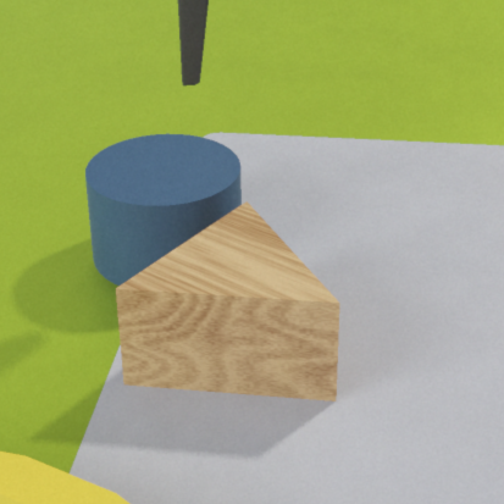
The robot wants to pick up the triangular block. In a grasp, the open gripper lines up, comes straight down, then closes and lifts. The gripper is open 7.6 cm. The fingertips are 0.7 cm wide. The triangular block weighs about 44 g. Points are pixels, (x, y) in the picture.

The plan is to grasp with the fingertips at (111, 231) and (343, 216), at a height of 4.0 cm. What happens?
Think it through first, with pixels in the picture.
Way in: clear.
Between the pads: nothing. They close 0.3 cm short of it.
Answer: The fingers miss it, and close on air.
